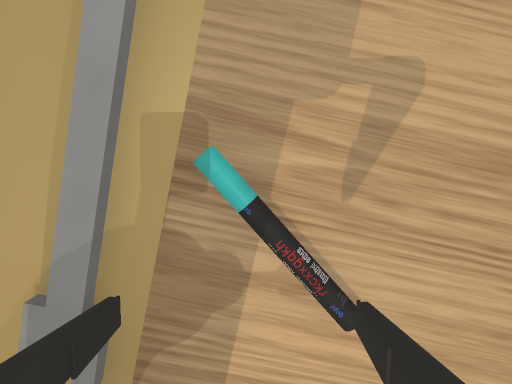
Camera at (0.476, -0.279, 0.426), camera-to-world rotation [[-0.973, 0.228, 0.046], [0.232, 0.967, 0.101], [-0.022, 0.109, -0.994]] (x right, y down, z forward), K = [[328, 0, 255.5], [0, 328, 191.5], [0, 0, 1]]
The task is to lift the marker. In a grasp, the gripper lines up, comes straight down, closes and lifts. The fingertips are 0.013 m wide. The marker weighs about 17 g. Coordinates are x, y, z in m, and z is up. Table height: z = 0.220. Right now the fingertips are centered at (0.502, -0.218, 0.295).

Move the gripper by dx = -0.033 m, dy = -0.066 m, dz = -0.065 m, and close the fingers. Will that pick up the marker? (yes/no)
no
